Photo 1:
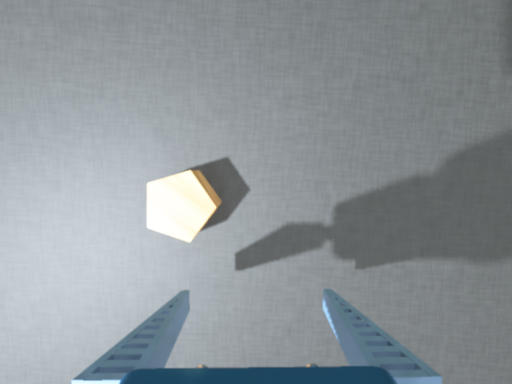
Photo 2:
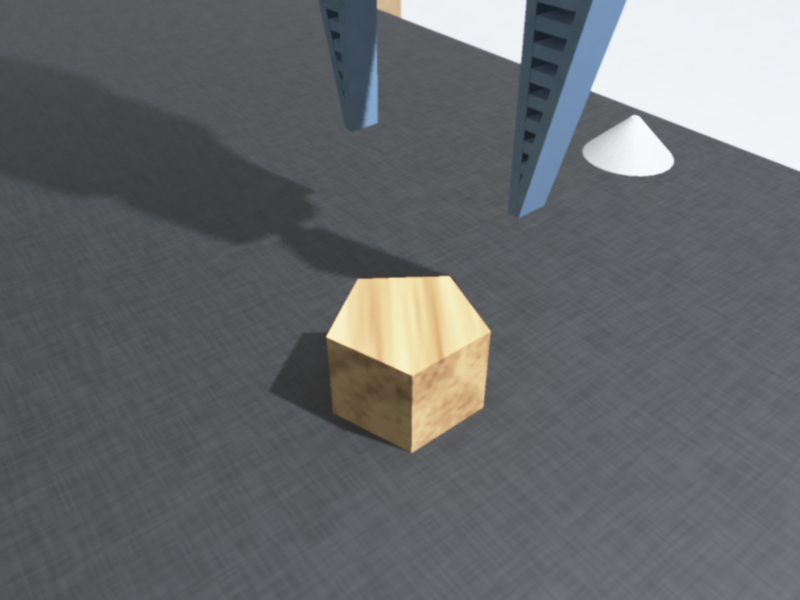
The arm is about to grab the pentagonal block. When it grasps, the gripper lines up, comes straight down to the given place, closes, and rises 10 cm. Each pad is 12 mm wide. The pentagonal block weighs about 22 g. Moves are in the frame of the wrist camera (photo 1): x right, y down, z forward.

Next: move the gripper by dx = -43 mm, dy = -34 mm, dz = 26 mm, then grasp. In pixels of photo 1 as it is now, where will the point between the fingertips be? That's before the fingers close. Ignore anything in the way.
(192, 234)

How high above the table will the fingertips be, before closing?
11 mm

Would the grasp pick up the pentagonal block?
No.

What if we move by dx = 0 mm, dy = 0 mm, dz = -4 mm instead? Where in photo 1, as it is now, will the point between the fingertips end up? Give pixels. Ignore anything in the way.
(256, 302)

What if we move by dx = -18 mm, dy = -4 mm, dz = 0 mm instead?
(225, 293)
